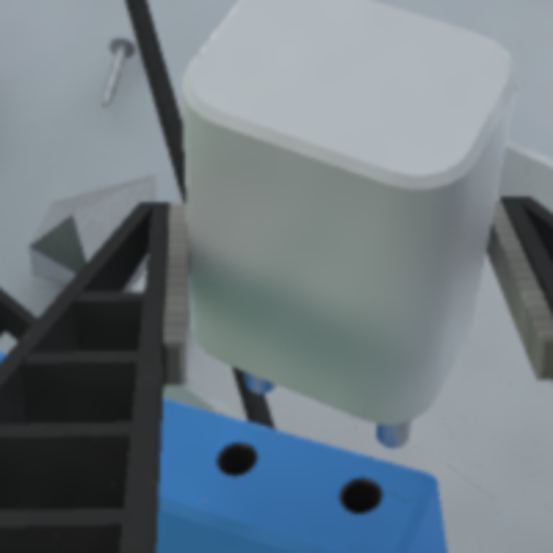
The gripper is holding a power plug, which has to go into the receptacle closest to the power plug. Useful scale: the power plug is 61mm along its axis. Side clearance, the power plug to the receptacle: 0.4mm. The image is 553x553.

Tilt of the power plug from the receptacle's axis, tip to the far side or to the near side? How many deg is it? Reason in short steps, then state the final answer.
Tip at (325, 409)
50 mm back along its center line: (345, 143)
If it were straight, that would be at (265, 121)
The difference has a component of 32.9 px to the near side
At about 5.81 px/mm, that's 32.9 / 5.81 = 5.7 mm
Its tail end leans asin(5.7 / 50) = 7° that way, so its tip points to the far side
=> far side, 7 degrees
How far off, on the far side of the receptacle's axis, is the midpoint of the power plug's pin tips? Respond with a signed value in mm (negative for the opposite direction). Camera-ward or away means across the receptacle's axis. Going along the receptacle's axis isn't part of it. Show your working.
Tip at (325, 409), receptacle at (297, 476)
Gap along the axis ≈ 12.7 mm
Pushed straight in, it lands at (338, 467)
Its miss has a component of 0.3 px to the far side
Scale that way ≈ 5.86 px/mm
Offset = 0.3 / 5.86 = 0.1 mm
=> 0.1
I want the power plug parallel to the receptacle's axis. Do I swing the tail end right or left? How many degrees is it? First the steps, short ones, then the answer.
Tip at (325, 409)
50 mm back along its center line: (345, 143)
If it were straight, that would be at (265, 121)
The difference has a component of 71.9 px right
At about 9.14 px/mm, that's 71.9 / 9.14 = 7.9 mm
Its tail end leans asin(7.9 / 50) = 9° that way, so its tip points left
=> left, 9 degrees
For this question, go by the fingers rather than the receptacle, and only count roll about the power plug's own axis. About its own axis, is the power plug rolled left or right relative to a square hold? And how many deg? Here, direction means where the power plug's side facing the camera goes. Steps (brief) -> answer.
Across its tip, its midline runs from (247, 376) to (407, 442)
Square in the fingers, that would run from (238, 410) to (413, 407)
So it's rolled about 28° left
=> left, 28 degrees
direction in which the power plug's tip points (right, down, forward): [0.01, 0.69, 0.72]
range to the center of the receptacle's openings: 20.8 cm
